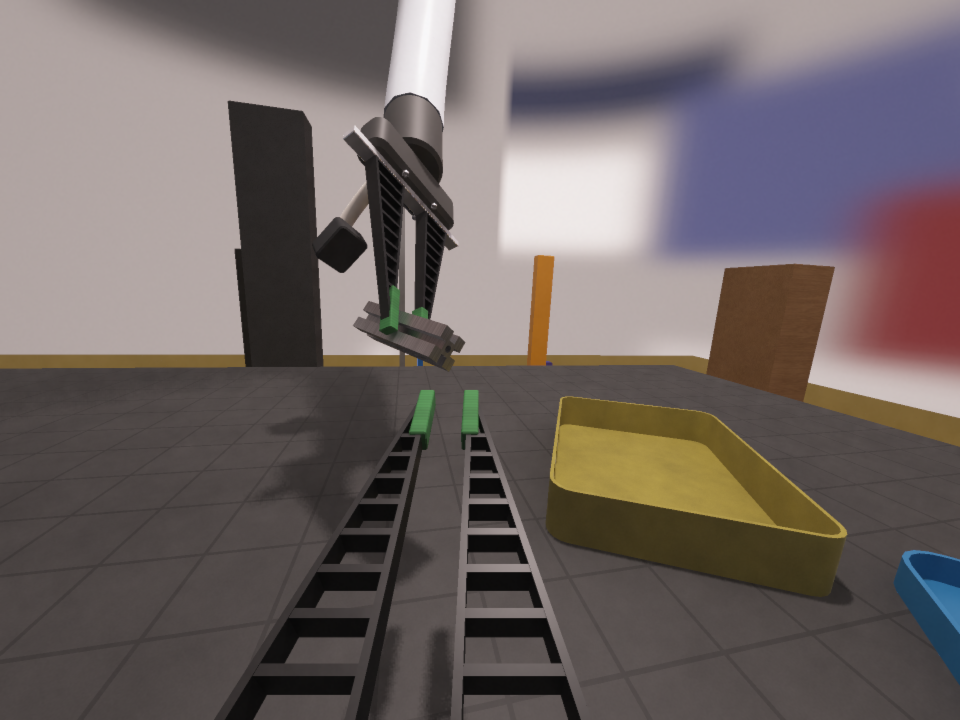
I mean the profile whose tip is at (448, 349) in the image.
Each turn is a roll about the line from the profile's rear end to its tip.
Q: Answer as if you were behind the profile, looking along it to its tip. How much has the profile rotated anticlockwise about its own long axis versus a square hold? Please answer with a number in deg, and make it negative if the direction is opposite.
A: 5
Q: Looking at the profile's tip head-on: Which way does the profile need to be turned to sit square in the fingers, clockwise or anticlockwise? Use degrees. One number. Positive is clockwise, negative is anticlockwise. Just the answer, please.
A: -5
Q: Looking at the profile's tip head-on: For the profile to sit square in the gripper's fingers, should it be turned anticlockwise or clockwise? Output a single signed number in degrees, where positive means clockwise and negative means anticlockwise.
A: -5
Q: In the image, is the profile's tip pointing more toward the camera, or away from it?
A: toward
